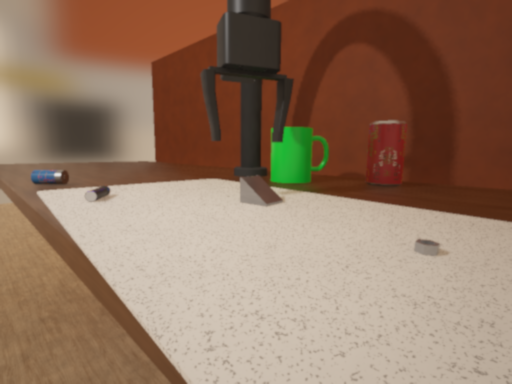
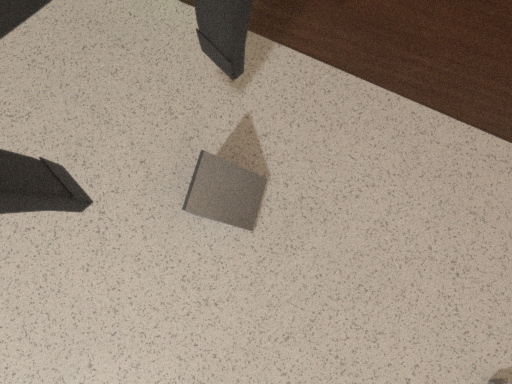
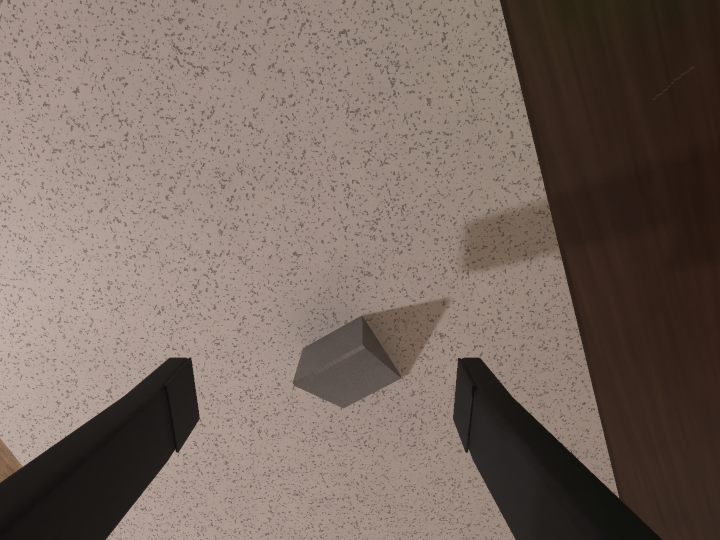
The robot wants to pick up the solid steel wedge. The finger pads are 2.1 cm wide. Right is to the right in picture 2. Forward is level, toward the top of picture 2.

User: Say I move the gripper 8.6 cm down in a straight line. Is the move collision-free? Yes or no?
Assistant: No
